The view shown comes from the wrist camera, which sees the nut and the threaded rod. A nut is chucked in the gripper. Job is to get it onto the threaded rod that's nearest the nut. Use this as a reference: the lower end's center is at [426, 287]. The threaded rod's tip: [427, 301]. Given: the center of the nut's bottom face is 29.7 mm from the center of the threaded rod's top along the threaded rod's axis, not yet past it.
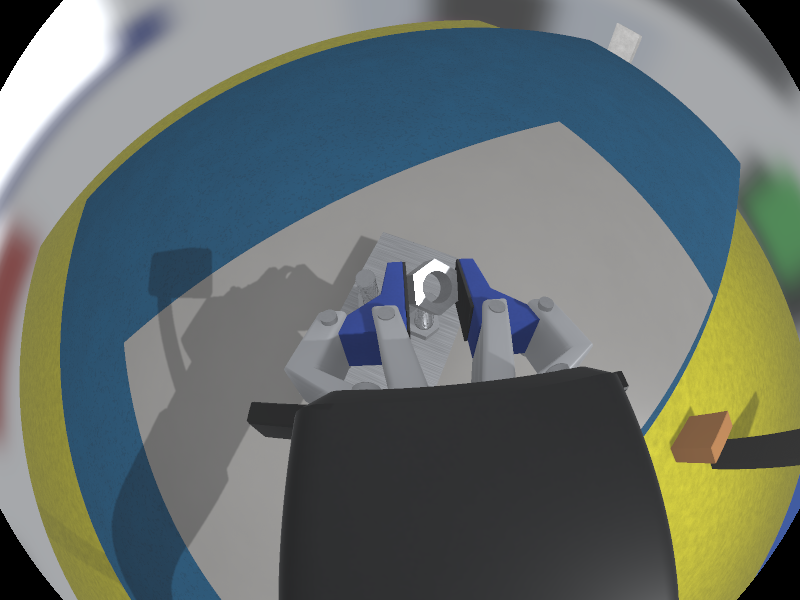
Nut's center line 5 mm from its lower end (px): [433, 287]
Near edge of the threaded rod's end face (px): [425, 311]

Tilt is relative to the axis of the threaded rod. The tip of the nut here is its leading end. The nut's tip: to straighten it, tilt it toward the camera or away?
Toward, by 19°.

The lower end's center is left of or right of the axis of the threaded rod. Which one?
Left

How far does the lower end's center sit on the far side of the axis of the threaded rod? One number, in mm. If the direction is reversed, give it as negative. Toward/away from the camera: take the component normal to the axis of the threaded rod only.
-6.9

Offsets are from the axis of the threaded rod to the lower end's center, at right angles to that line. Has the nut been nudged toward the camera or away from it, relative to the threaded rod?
Toward it
